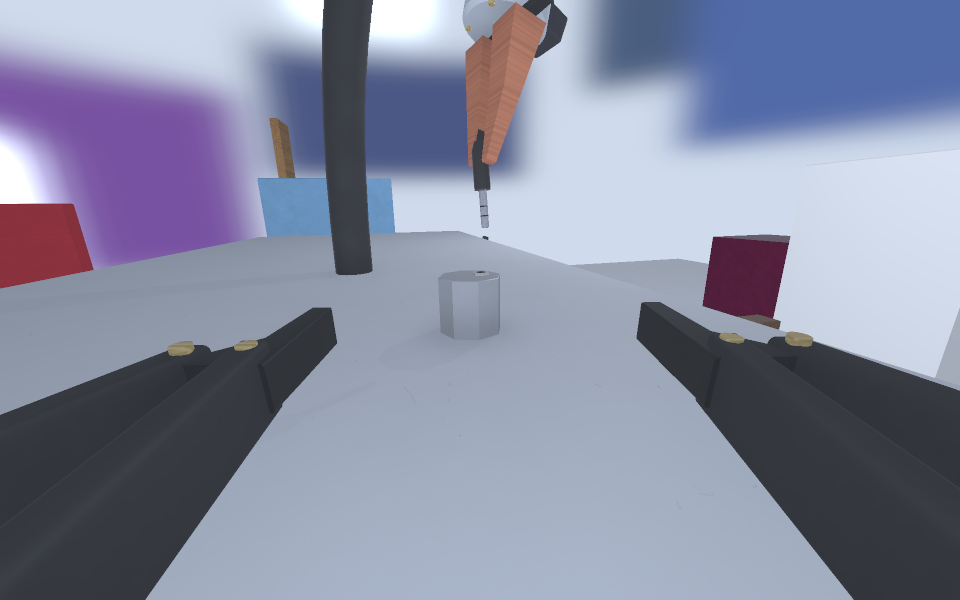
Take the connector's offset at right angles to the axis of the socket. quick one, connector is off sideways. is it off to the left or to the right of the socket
to the right

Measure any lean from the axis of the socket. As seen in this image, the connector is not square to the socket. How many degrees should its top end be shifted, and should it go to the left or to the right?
3 degrees, to the right
